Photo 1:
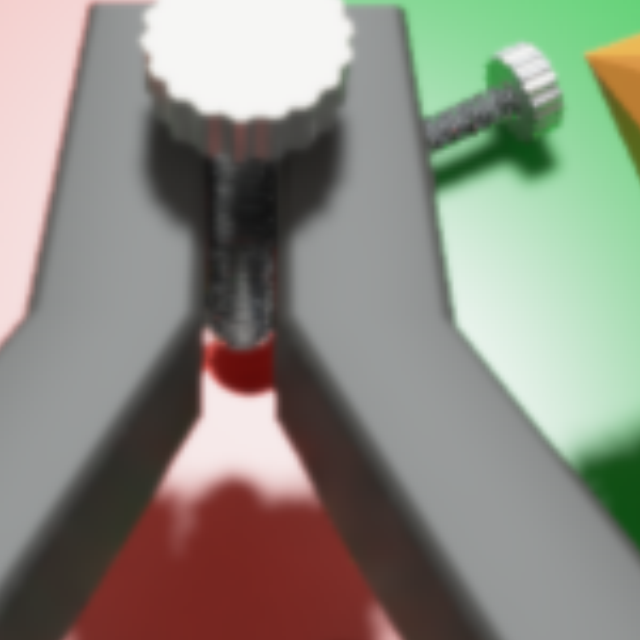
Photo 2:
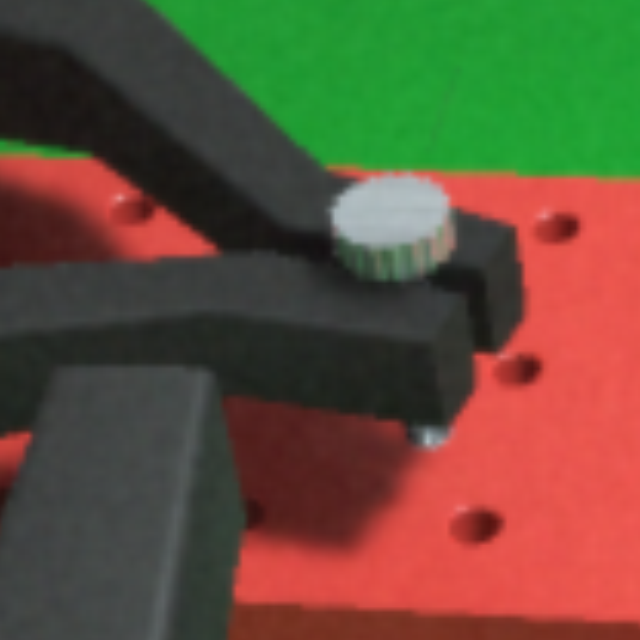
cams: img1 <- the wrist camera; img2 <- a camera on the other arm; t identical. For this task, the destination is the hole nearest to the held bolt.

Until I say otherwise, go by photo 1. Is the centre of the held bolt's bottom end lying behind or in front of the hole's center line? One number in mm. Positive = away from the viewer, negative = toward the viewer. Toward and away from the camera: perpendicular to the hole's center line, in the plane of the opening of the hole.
-3.3
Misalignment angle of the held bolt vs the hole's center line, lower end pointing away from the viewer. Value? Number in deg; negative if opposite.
0
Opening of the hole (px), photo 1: (249, 359)
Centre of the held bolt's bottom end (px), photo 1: (240, 320)
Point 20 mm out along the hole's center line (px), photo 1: (255, 148)
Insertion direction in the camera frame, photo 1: [-0.01, 0.59, 0.81]
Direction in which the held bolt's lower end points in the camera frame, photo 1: [-0.01, 0.58, 0.81]
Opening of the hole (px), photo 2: (473, 524)
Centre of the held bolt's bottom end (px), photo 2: (429, 434)
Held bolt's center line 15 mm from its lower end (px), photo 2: (405, 298)
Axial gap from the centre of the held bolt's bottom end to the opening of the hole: 9.0 mm
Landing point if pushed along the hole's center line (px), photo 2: (442, 511)
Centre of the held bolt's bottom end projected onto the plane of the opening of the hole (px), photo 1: (238, 408)
